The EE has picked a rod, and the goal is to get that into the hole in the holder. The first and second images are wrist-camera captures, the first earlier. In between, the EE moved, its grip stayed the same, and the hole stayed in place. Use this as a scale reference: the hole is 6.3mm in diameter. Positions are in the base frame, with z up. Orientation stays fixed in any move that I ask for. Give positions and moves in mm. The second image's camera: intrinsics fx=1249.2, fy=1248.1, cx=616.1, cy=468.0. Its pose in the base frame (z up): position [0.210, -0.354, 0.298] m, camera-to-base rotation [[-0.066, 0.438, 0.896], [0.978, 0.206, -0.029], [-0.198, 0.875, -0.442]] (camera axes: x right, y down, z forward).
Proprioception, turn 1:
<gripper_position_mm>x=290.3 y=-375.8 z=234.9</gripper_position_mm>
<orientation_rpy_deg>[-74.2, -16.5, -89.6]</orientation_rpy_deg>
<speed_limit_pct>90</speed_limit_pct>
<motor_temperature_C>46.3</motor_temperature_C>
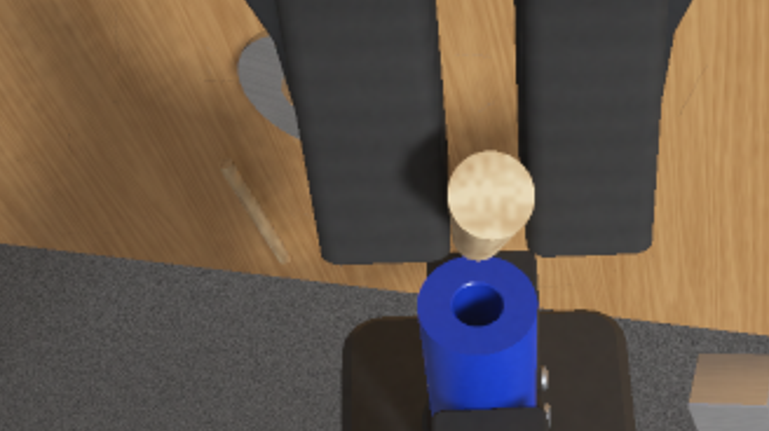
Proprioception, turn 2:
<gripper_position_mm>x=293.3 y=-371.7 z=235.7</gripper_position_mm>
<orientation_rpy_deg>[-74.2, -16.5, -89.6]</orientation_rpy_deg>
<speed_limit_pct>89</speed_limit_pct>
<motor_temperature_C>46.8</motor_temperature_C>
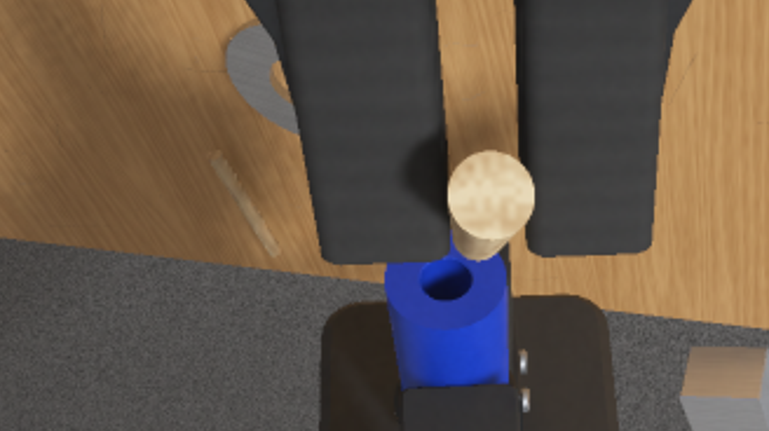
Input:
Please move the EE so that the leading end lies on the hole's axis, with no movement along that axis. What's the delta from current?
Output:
x=0.0 y=-4.1 z=0.7
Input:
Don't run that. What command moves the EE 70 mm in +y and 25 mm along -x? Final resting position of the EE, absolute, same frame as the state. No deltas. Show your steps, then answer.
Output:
Now at x=293.3 y=-371.7 z=235.7
Move by x=-25.0 y=70.0 z=0.0
x: 293.3 - 25.0 = 268.3
y: -371.7 + 70.0 = -301.7
z: 235.7 + 0.0 = 235.7
=> x=268.3 y=-301.7 z=235.7
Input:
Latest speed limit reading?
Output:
89%
